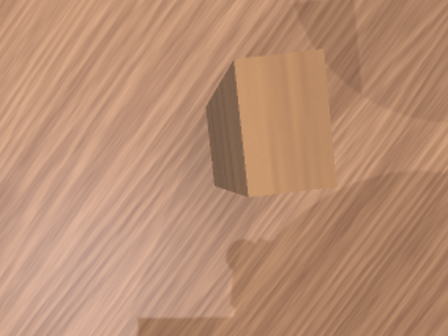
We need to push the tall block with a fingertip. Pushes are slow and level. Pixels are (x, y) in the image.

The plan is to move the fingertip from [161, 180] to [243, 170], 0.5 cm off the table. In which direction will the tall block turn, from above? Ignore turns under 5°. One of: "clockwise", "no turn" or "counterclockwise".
counterclockwise
